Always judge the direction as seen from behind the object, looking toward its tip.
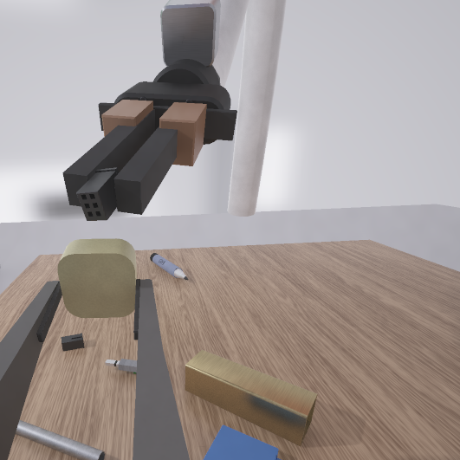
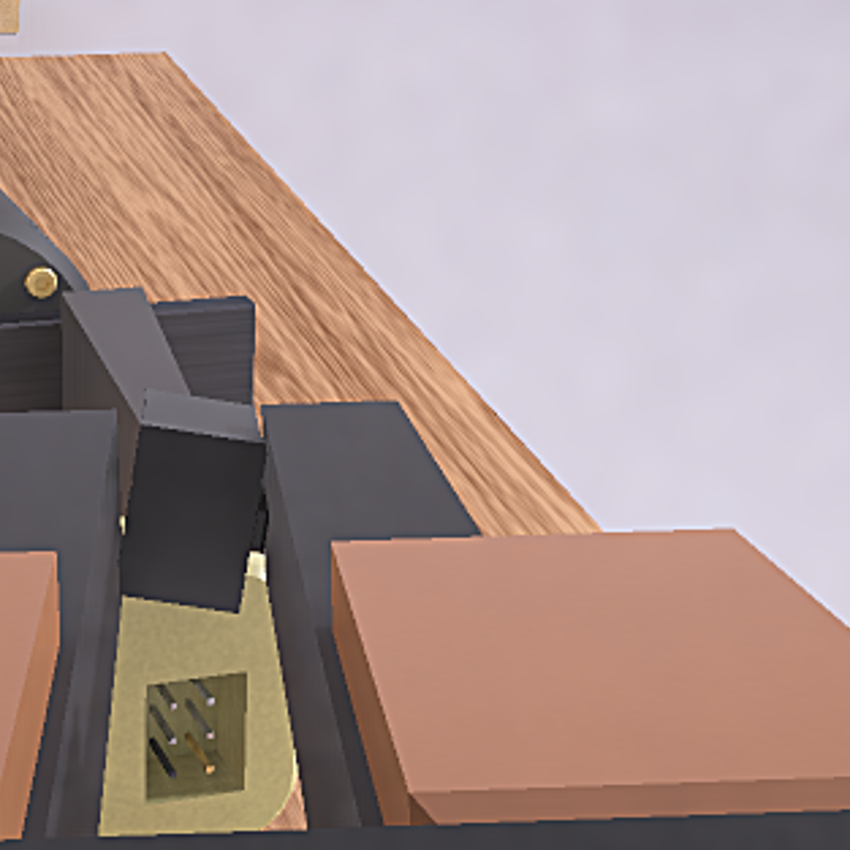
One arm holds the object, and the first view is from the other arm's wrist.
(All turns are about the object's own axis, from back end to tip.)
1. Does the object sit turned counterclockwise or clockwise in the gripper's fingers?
Clockwise
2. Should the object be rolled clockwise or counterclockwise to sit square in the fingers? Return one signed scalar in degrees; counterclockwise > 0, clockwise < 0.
+11
